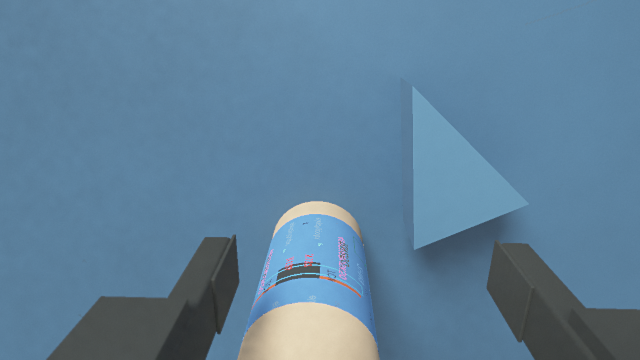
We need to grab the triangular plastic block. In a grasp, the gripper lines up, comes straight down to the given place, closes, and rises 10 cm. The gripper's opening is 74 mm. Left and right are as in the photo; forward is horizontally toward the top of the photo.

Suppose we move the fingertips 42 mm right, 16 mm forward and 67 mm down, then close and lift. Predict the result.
It's held firmly, and lifts cleanly.

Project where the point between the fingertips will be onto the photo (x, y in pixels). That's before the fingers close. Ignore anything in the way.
[450, 146]
